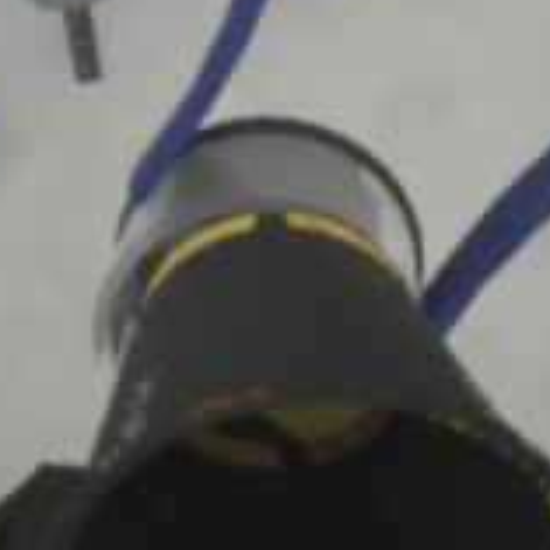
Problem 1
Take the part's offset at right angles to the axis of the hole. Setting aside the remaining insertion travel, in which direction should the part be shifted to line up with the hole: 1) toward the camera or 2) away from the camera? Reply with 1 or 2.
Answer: 2
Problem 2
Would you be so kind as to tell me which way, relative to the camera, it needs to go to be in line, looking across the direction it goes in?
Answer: Away from the camera
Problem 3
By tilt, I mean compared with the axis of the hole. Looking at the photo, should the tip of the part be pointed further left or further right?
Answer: It should be pointed further right.
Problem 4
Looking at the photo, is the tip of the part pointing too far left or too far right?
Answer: It's pointing too far left.
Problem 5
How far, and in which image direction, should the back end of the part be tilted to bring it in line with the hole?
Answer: 7° to the left
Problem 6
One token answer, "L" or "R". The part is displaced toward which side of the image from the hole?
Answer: R
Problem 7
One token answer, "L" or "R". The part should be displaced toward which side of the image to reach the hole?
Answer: L
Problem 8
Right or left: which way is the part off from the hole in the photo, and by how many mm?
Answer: Right, 2.3 mm
